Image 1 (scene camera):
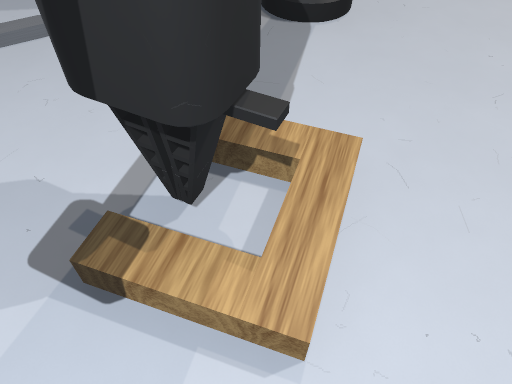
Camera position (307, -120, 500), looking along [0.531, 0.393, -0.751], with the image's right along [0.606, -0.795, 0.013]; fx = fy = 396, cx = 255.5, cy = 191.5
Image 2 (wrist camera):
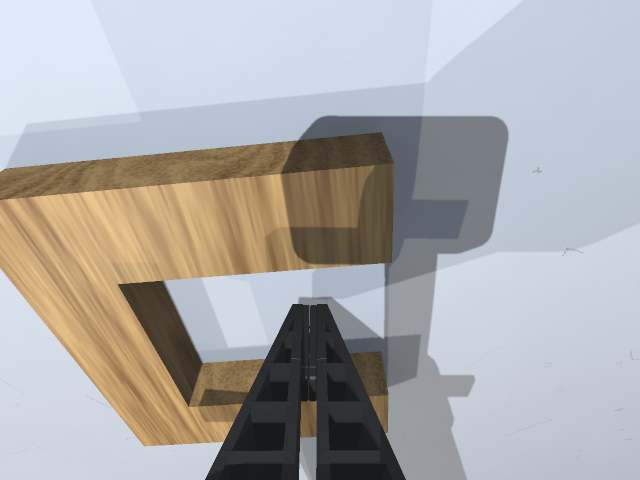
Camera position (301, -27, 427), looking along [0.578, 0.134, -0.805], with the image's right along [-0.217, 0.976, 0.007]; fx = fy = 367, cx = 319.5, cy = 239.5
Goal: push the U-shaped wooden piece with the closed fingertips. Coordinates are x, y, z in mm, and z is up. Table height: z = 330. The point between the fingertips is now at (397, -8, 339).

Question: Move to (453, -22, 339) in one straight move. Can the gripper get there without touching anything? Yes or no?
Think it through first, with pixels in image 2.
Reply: Path of the gripper's tip: (310, 316) to (253, 397)
Height above the table: 9 mm to 9 mm
After 31 mm, a finger hits the U-shaped wooden piece at (295, 400).
Answer: No
